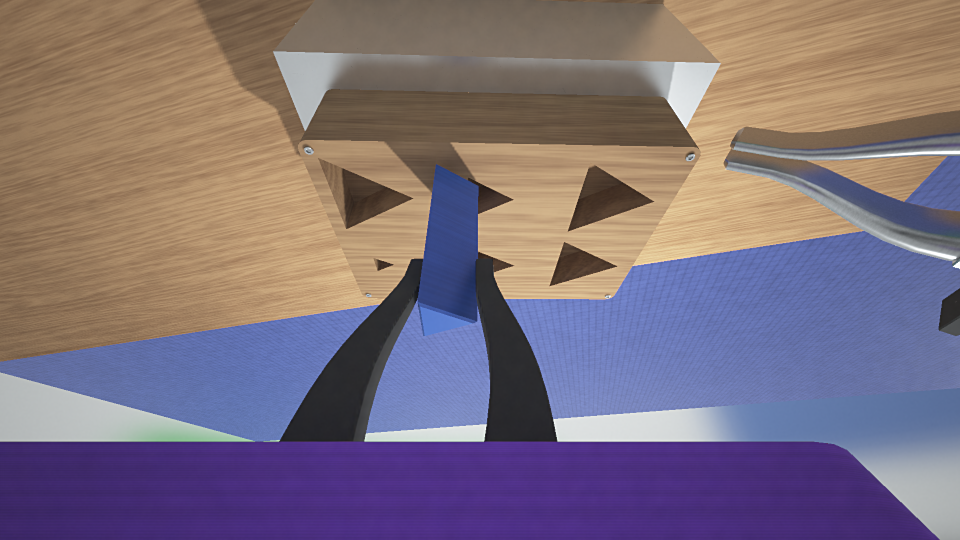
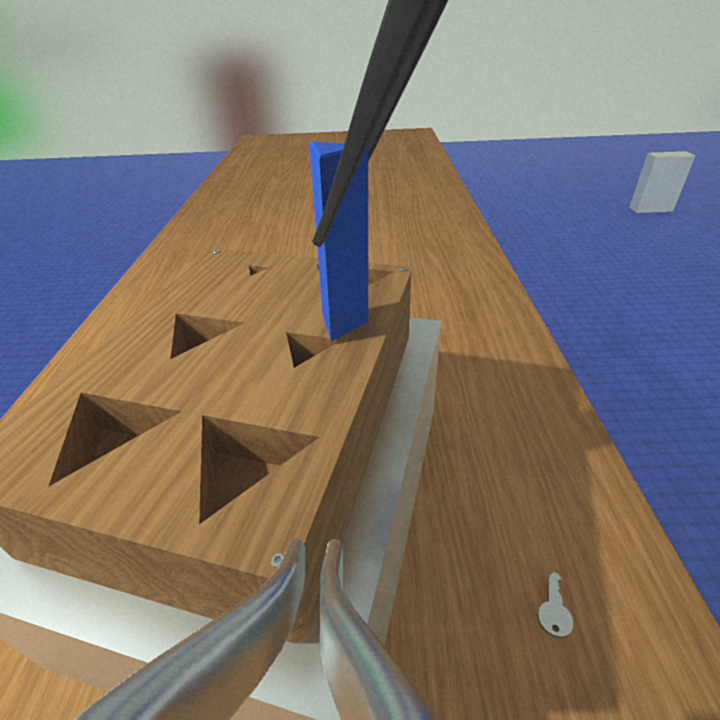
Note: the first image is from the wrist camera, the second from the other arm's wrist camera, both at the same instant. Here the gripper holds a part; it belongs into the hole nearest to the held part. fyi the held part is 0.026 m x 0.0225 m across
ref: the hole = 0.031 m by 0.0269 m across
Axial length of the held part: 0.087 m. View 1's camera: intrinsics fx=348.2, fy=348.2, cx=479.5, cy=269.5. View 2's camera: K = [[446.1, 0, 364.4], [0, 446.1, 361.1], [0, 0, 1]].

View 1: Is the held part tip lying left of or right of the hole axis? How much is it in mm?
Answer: Left, 18 mm
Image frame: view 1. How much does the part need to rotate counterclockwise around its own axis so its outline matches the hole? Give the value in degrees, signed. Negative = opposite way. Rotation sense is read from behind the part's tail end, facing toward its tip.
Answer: 1.0
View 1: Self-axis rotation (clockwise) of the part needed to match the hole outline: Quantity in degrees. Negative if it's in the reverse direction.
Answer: -1.0
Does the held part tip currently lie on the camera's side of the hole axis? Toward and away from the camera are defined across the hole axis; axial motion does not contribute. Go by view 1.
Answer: Yes
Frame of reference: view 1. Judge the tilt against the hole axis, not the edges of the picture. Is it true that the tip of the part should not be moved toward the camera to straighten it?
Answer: No
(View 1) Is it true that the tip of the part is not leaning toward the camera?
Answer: Yes
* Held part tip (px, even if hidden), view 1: (451, 183)
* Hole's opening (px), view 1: (483, 199)
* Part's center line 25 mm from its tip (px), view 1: (448, 214)
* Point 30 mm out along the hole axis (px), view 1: (484, 237)
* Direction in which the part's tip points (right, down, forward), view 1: [0.00, -0.78, 0.63]
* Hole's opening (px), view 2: (307, 346)
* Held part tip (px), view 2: (340, 326)
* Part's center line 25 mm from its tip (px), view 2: (338, 284)
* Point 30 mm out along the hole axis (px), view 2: (299, 293)
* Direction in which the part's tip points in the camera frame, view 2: [0.00, 0.78, 0.63]
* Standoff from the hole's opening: 1 mm
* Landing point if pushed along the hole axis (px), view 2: (340, 328)
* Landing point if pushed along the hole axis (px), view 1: (451, 182)
